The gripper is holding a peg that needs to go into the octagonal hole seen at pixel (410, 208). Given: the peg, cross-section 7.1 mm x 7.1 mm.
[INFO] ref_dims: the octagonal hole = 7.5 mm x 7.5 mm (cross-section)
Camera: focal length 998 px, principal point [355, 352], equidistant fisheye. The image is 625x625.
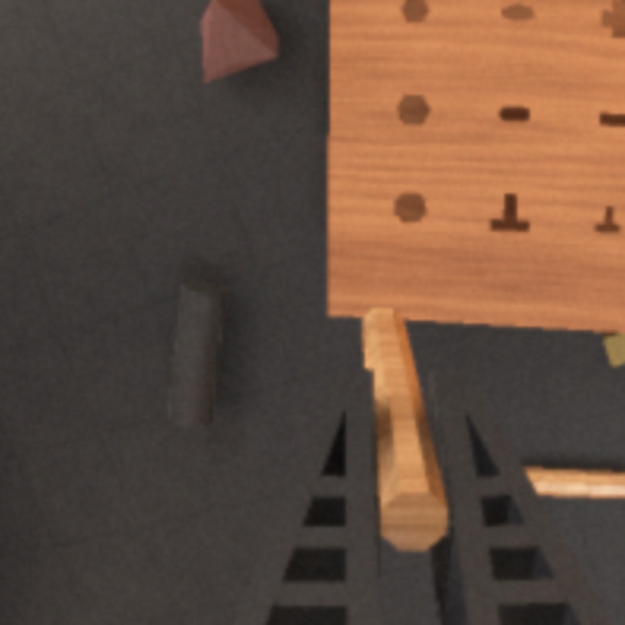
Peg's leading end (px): [382, 326]
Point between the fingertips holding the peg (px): [398, 416]
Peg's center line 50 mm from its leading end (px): [401, 441]
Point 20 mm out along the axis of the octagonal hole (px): [401, 224]
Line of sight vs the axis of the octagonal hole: 12 degrees
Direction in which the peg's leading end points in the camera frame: [-0.02, -0.31, 0.95]

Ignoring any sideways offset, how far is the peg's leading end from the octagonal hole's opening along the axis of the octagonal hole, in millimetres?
Unclear from nearly end-on: about 67 to 92 mm. A side view would help.
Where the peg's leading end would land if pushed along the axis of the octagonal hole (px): [419, 243]
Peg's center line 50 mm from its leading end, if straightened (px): [332, 440]

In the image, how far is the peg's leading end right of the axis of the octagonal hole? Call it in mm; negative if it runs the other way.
2.3

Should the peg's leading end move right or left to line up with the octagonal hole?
Left

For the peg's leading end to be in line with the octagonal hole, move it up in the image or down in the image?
Up

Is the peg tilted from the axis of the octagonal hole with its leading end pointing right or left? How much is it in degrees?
Left, 10 degrees

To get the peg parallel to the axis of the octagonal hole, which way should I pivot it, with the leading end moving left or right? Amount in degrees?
Right, 10 degrees
